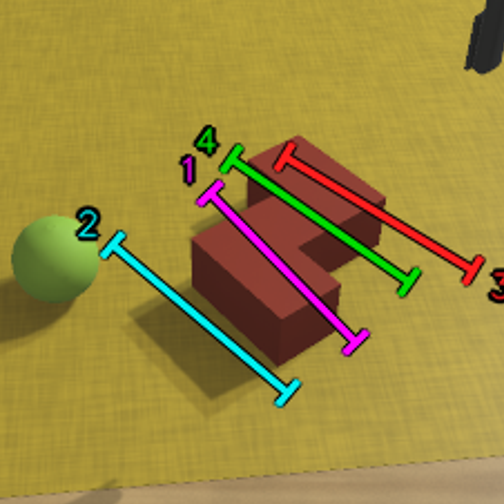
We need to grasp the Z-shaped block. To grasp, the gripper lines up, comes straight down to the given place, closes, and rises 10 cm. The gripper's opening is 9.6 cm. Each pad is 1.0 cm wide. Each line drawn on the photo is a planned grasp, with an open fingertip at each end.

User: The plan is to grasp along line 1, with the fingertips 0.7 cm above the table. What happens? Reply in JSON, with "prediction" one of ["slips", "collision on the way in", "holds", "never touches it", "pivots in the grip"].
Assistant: {"prediction": "holds"}
